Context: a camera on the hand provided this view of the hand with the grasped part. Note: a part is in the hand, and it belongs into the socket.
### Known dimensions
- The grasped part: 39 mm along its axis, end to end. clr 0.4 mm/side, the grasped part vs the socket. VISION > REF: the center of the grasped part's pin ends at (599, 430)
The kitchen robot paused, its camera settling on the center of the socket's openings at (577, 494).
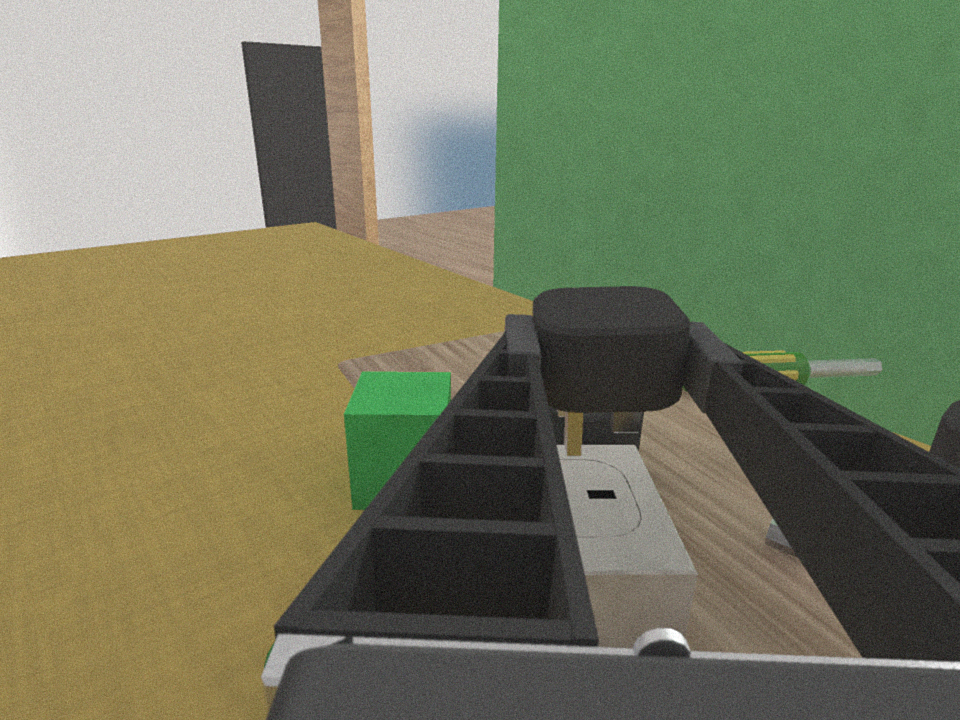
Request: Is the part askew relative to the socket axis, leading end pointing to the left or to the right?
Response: Right
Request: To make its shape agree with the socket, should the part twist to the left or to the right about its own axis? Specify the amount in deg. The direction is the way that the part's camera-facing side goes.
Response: Right, 2°
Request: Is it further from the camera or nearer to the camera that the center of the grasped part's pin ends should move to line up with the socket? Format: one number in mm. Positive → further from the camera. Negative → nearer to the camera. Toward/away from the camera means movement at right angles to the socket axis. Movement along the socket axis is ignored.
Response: 0
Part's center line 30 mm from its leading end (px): (605, 337)
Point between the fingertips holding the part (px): (602, 341)
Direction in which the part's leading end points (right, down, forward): [0.03, 0.91, 0.41]
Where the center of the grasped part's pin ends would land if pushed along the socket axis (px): (592, 497)
